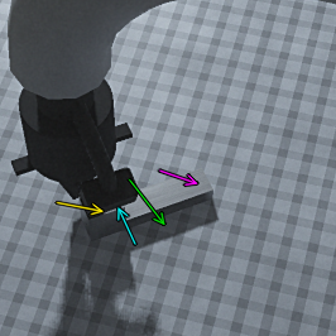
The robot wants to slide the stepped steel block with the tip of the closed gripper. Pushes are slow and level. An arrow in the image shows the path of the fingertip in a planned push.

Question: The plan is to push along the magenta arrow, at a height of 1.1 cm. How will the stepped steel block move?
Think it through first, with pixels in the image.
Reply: The push goes from [159, 170] to [196, 183].
In the image, it goes mostly right.
The center of mass is at [134, 205].
The push's line passes above the center of mass.
Pushing right, above the center of mass, turns it clockwise.
Answer: It slides, and turns clockwise by about 10° (seen from above).
